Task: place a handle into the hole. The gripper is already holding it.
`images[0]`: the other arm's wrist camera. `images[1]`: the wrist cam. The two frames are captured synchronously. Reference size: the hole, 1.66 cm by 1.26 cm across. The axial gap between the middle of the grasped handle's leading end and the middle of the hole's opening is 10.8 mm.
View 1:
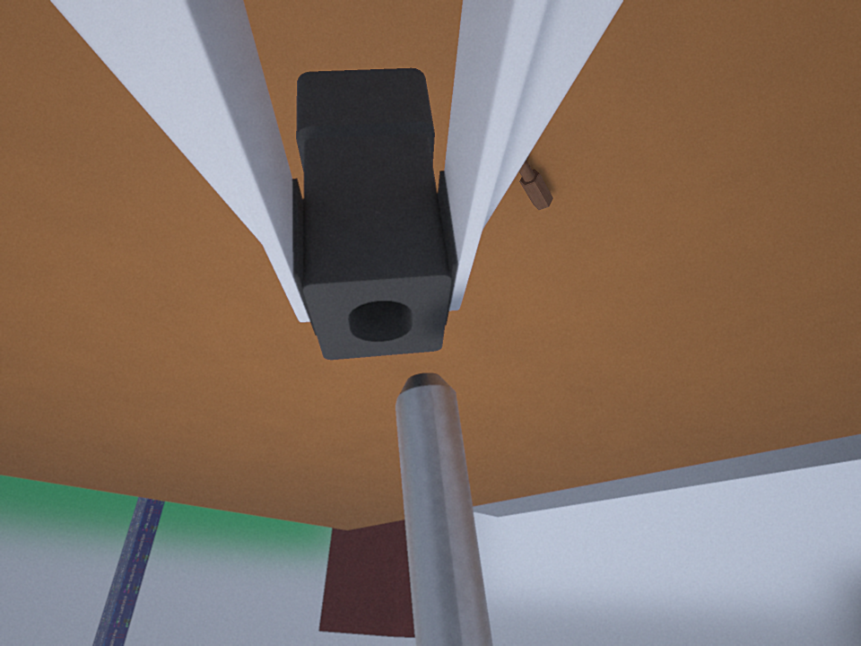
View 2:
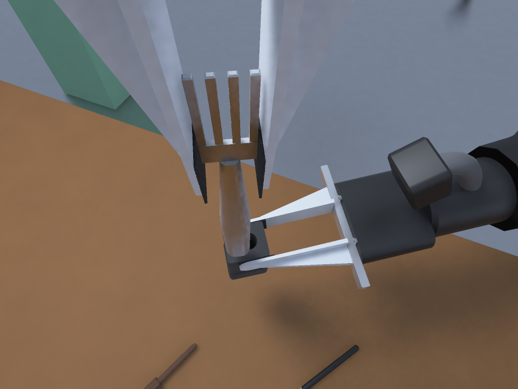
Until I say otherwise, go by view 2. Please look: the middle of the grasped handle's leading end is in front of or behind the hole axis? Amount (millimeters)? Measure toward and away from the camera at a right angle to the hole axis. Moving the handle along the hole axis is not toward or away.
8.3 mm in front
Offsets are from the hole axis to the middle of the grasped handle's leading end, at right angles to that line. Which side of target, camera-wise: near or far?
Near.
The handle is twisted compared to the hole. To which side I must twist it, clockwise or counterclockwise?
Counterclockwise
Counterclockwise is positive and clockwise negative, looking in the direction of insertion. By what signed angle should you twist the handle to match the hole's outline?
+6°
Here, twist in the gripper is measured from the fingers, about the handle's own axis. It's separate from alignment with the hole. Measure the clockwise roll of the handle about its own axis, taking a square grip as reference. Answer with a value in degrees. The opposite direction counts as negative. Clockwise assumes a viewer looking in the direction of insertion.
0
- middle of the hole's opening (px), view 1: (381, 322)
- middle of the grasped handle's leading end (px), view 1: (423, 382)
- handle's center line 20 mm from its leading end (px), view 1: (434, 483)
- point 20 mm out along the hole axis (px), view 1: (388, 418)
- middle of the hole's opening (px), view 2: (245, 241)
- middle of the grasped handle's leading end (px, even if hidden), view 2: (238, 249)
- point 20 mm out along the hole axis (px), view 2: (245, 233)
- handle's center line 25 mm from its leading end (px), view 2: (237, 238)
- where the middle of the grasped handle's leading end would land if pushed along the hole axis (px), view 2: (238, 253)
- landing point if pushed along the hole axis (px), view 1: (417, 334)
